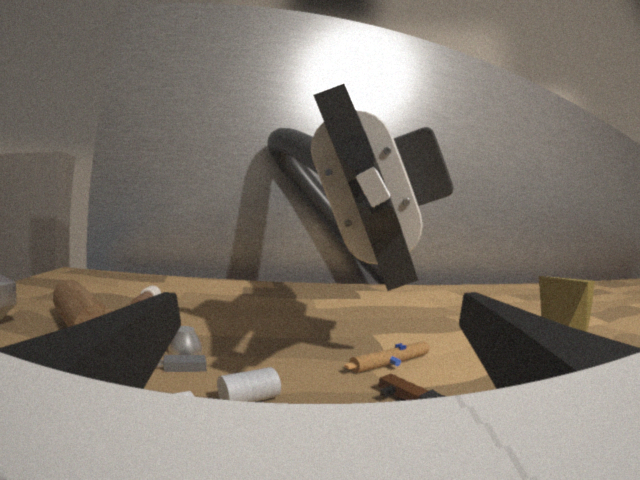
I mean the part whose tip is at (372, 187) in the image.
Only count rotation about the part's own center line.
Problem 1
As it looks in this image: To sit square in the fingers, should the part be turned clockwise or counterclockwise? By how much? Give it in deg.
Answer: 8° clockwise
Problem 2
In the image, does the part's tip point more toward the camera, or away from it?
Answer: Toward
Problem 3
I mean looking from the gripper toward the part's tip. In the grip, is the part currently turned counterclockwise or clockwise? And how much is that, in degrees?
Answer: 8° clockwise
